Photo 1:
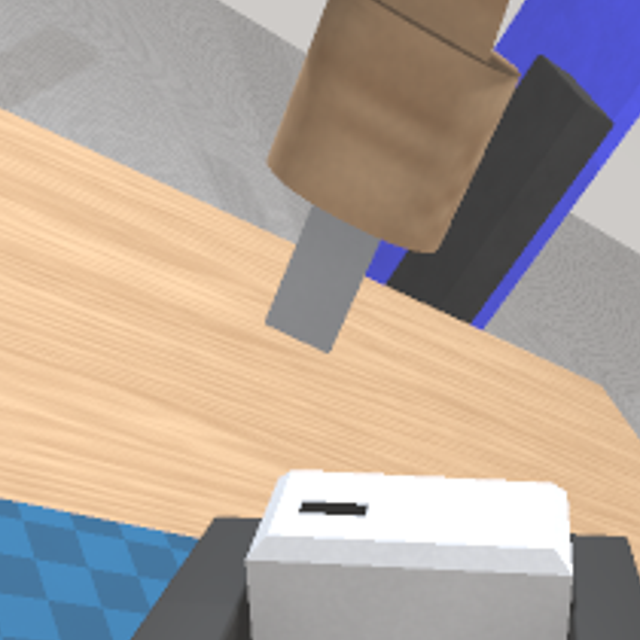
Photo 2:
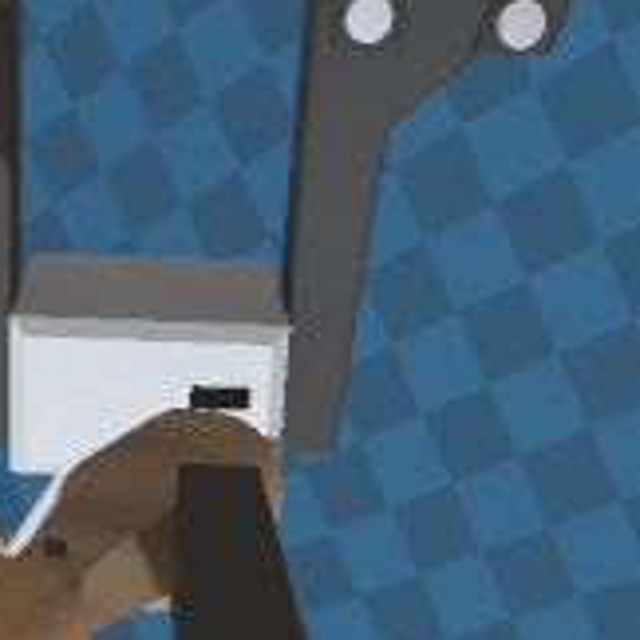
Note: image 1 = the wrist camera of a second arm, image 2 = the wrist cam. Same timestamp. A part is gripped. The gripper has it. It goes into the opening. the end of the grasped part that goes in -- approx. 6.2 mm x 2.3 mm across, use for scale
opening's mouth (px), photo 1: (333, 508)
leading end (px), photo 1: (298, 335)
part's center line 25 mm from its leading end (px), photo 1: (418, 55)
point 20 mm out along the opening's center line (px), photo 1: (326, 302)
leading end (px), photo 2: (253, 445)
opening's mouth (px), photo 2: (220, 398)
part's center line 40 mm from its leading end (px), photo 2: (67, 583)
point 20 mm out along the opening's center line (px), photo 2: (228, 456)
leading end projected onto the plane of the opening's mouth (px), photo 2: (243, 397)
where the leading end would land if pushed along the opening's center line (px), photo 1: (306, 508)
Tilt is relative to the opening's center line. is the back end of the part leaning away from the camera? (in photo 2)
no
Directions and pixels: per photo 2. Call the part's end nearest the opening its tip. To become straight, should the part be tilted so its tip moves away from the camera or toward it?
It should be tilted so its tip moves toward the camera.
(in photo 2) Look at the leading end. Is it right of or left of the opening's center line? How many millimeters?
right, 2.6 mm
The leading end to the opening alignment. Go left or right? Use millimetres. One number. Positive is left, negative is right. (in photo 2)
2.6
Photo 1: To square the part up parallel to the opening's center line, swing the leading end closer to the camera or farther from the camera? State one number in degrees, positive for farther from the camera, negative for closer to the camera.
-4
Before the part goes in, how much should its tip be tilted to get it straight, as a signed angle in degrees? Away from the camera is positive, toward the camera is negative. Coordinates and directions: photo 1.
-4°
